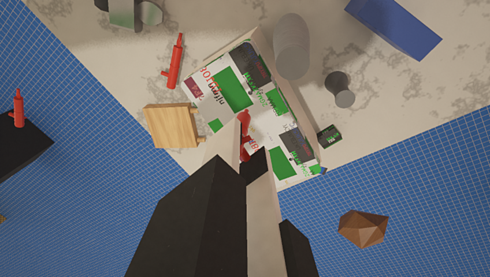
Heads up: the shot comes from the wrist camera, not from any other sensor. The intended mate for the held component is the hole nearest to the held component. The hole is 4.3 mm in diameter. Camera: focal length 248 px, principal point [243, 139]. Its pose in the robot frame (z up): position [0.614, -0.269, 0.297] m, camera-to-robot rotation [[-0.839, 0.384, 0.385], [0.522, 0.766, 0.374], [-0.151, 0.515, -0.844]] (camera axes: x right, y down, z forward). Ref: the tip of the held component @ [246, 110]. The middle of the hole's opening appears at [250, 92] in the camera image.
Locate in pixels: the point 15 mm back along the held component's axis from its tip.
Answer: [244, 117]

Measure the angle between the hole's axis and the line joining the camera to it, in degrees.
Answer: 22

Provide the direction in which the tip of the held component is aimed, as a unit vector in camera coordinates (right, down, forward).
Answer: [0.14, -0.46, 0.88]

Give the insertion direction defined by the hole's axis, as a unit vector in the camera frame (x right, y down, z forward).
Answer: [0.15, -0.52, 0.84]

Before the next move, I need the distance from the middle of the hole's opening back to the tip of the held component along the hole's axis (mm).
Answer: 33.2

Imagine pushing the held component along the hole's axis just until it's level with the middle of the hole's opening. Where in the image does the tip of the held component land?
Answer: [251, 95]

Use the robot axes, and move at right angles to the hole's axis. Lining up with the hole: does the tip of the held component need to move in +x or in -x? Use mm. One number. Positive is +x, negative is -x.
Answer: -0.4

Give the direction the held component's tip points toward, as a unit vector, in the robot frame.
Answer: [0.05, 0.05, -1.00]

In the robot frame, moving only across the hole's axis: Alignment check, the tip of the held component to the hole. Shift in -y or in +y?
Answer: -y

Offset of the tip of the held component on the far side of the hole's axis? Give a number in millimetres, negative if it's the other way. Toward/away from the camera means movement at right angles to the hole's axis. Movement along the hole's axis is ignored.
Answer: 2.3

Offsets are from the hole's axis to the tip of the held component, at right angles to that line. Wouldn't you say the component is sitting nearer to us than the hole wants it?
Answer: No

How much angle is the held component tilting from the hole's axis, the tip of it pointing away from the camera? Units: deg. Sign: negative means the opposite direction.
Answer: 4

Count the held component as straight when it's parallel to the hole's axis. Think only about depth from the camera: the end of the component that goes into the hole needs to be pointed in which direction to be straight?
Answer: Toward the camera

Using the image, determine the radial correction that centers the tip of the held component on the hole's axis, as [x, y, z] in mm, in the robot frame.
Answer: [-0.4, -3.1, 0.0]
